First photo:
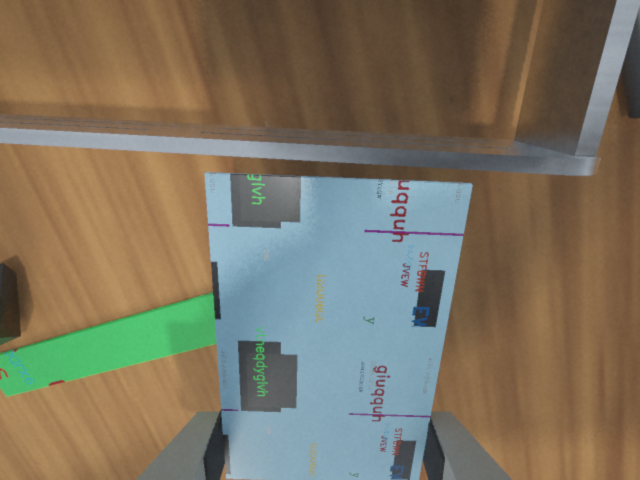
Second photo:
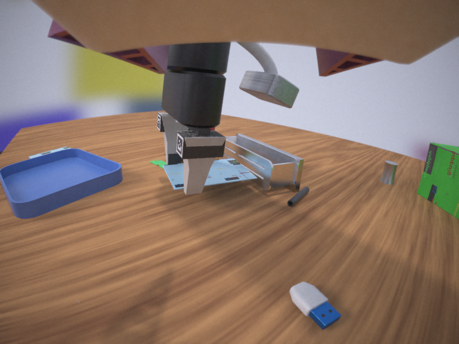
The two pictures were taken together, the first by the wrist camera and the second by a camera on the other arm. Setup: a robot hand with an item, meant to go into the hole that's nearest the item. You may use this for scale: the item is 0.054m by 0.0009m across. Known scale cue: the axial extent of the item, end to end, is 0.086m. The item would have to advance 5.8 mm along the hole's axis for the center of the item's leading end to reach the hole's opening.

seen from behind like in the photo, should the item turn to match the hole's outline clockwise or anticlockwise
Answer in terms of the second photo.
anticlockwise
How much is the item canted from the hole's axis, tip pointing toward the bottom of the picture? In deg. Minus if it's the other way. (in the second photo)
0
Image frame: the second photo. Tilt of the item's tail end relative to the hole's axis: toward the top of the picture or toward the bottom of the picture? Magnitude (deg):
0°
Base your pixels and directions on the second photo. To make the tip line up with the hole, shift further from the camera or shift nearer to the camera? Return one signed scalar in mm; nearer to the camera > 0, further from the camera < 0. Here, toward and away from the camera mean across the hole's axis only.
+1
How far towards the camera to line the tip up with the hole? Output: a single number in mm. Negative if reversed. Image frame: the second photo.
+1
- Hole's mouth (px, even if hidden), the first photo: [350, 147]
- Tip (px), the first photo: [339, 177]
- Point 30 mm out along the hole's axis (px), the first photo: [341, 279]
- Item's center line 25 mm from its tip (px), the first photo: [333, 288]
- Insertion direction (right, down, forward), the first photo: [0.04, -0.94, -0.35]
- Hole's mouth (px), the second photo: [249, 169]
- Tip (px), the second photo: [244, 167]
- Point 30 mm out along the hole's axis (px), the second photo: [225, 172]
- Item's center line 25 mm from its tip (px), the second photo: [224, 169]
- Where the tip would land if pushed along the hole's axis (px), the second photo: [249, 167]
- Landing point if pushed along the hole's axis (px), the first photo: [340, 148]
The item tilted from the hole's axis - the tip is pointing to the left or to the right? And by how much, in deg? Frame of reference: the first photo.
0°
